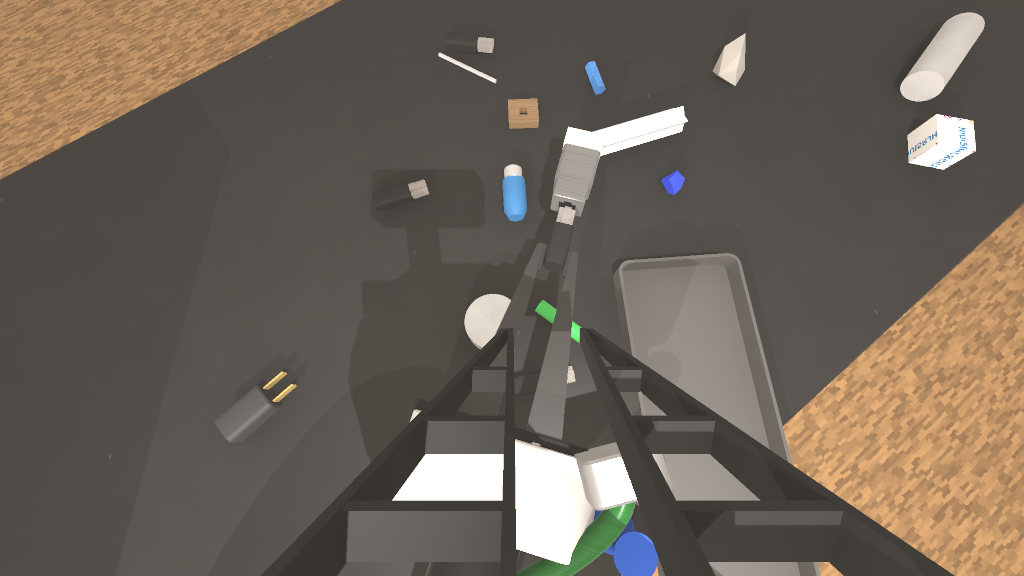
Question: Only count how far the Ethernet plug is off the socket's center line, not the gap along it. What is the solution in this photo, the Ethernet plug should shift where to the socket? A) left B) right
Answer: A
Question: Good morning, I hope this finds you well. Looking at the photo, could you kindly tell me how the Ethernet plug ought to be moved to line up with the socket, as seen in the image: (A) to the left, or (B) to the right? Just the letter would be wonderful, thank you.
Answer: A
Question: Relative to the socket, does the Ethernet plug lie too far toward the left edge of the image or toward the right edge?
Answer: It lies too far toward the right edge.
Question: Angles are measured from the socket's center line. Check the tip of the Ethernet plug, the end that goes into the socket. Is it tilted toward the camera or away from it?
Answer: Away from it
